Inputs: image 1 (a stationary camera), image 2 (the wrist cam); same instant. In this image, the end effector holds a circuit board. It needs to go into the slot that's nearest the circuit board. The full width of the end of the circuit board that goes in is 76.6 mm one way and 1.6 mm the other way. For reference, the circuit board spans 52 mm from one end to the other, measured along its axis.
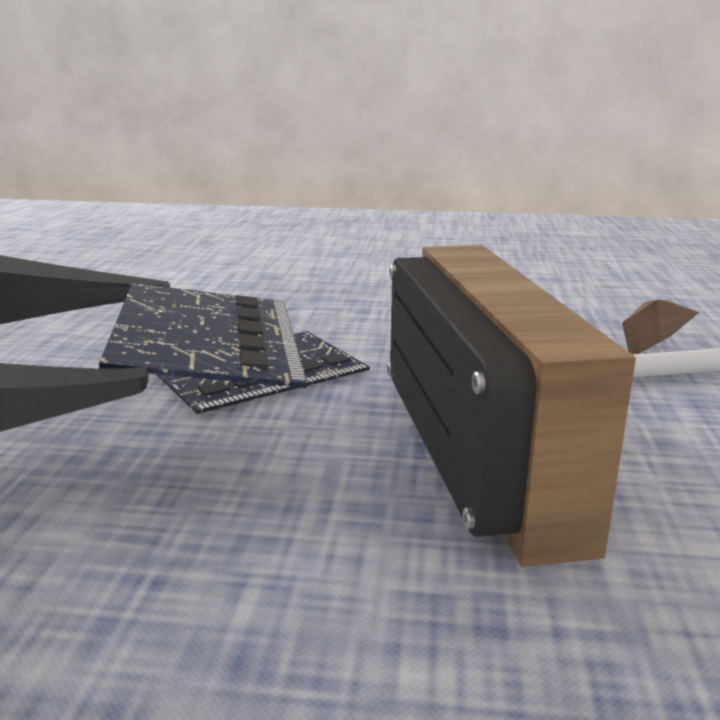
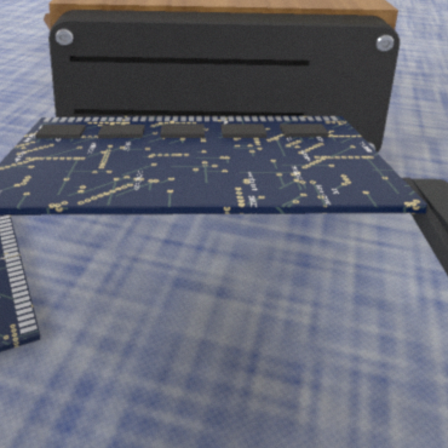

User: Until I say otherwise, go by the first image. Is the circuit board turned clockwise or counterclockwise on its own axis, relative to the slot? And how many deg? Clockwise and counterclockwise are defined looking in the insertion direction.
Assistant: Counterclockwise, 1.1°

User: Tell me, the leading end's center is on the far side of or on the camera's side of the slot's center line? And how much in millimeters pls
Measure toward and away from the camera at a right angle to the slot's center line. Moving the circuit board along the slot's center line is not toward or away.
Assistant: Camera's side, 0.5 mm

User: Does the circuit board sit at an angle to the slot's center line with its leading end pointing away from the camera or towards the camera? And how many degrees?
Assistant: Away, 3.7°
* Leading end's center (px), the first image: (293, 338)
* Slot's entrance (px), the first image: (419, 327)
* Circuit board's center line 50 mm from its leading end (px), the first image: (126, 319)
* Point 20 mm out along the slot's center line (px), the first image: (358, 330)
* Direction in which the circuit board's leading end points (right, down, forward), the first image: [0.97, 0.10, 0.22]
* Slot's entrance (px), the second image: (189, 61)
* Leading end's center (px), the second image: (192, 119)
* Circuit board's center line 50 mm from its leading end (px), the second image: (194, 204)
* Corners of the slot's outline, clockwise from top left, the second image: (73, 55), (306, 60), (305, 66), (73, 61)
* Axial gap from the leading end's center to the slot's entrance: 40.3 mm
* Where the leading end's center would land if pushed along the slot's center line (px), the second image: (192, 64)
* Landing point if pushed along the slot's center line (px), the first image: (420, 331)
